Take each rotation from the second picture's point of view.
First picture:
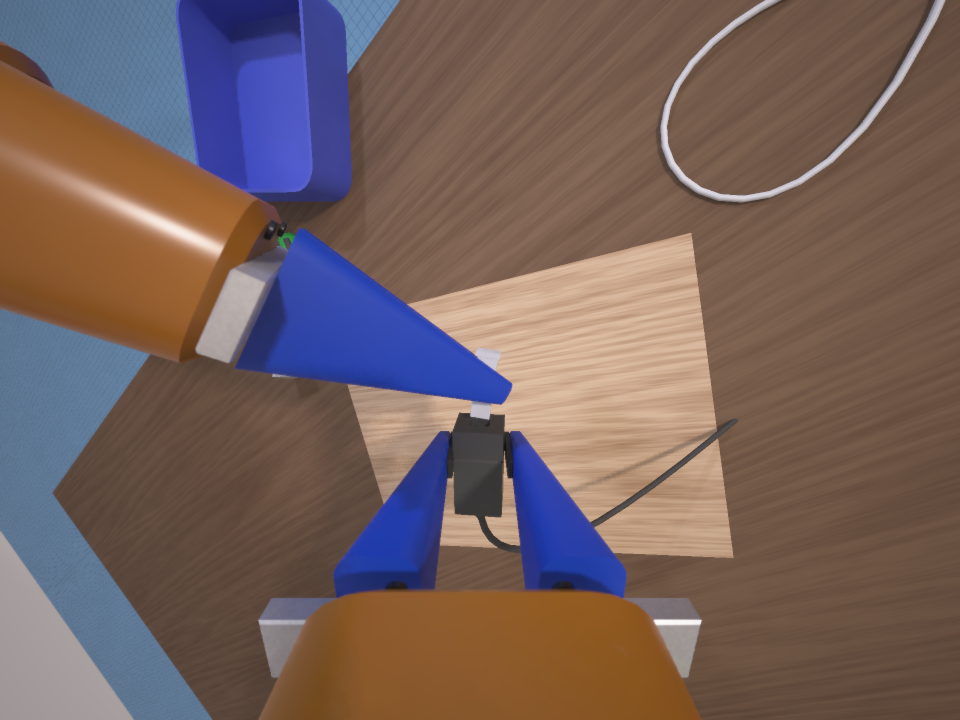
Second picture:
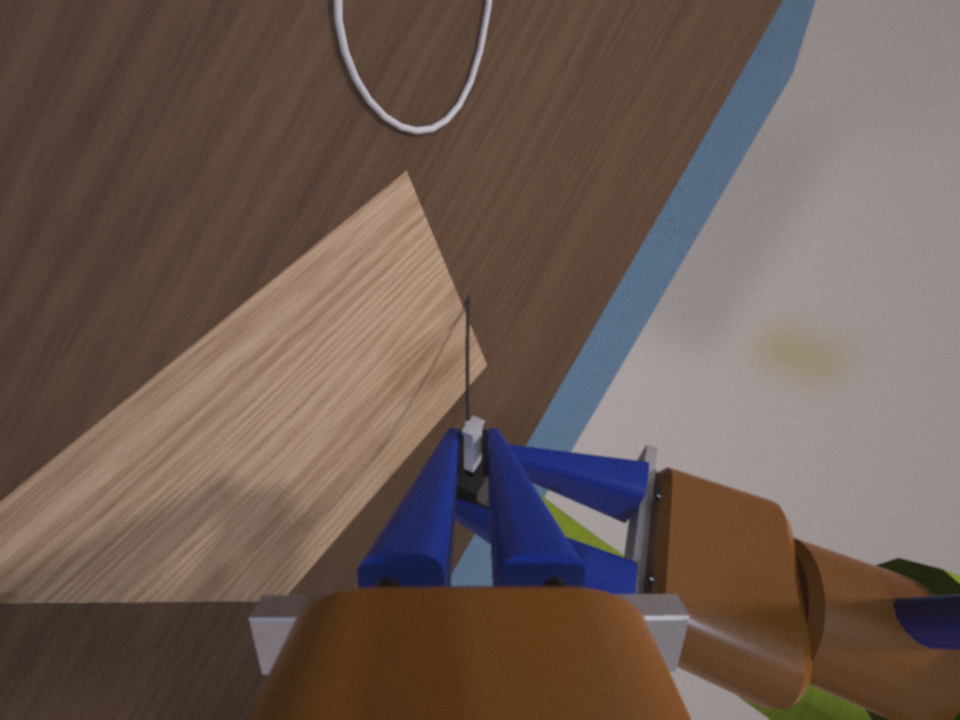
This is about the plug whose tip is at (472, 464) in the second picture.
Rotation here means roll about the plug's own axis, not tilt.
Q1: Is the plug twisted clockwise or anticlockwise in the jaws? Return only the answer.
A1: Clockwise
